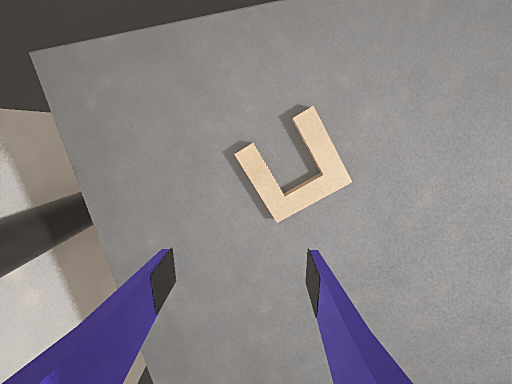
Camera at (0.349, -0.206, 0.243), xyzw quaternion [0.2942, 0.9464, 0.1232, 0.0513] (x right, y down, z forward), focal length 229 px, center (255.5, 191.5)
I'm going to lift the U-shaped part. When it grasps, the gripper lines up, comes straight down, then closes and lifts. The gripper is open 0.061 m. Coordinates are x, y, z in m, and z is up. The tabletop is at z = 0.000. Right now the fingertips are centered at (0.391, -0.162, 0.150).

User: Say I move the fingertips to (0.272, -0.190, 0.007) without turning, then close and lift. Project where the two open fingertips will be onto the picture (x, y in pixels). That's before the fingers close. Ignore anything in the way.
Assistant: (305, 97) and (369, 96)

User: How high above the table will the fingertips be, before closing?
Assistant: 0.007 m

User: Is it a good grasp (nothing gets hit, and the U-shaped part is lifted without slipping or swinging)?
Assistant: No.
